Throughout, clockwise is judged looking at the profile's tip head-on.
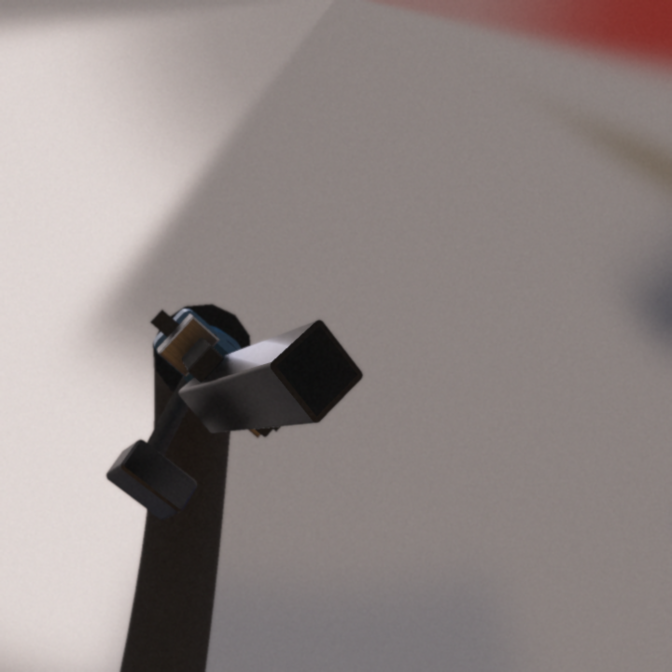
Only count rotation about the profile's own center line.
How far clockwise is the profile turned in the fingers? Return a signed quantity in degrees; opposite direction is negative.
10
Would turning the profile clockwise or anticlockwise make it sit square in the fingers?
anticlockwise
